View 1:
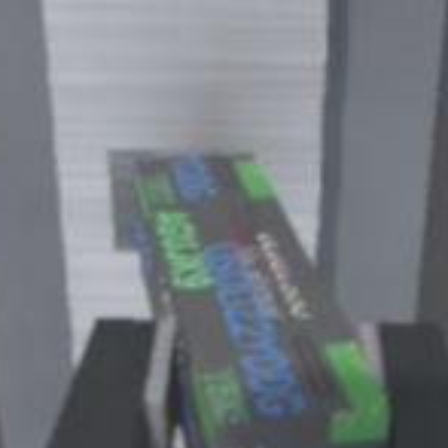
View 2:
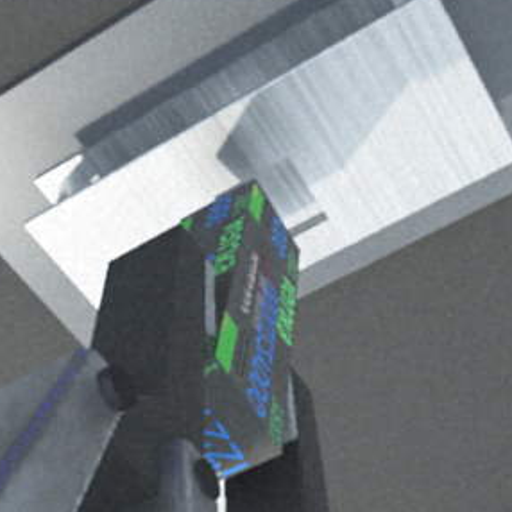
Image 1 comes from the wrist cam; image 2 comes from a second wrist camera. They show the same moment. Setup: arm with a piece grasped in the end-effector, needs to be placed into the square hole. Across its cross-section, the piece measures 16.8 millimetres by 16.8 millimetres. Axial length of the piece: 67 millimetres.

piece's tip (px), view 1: (195, 212)
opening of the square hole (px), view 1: (165, 203)
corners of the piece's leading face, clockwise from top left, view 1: (134, 160), (253, 152), (252, 260), (140, 269)
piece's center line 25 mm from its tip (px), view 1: (224, 291)
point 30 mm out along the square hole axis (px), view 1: (147, 293)
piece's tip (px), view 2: (240, 234)
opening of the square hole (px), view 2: (271, 208)
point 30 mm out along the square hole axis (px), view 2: (280, 295)
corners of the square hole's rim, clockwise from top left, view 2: (213, 196), (287, 156), (329, 219), (257, 256)
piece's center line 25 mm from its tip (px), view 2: (227, 291)
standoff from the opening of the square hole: 13.4 mm
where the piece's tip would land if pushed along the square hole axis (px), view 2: (238, 198)
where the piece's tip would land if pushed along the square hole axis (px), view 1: (200, 176)
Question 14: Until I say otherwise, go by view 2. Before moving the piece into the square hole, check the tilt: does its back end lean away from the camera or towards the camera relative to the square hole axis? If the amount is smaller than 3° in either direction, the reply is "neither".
towards
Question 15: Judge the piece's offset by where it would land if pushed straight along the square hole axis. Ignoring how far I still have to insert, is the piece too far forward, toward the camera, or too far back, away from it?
It's too far forward.
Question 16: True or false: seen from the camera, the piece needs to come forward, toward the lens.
False
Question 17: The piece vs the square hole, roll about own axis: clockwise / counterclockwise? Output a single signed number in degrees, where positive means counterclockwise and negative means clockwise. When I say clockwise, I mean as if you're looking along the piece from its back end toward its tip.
0
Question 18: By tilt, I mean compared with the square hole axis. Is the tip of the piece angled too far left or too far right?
Too far right
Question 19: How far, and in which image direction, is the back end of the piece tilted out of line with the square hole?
6° to the left
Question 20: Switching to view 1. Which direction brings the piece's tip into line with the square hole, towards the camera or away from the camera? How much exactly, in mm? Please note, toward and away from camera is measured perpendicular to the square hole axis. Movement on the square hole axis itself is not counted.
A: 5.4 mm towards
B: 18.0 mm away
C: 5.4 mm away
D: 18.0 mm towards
C
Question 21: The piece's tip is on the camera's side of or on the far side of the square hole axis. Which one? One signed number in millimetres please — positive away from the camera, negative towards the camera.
-5.4
